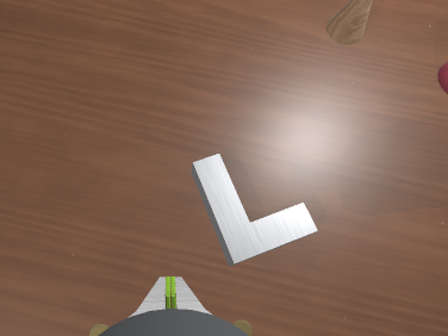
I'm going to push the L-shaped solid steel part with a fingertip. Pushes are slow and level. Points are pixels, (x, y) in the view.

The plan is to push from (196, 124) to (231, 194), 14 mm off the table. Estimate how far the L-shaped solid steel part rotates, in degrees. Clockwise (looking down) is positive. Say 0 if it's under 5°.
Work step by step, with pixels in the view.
In the view, it goes mostly down.
The center of mass is at (243, 216).
The push's line passes through the center of mass.
Pushing down, through the center of mass, slides it with almost no turn.
Answer: 0
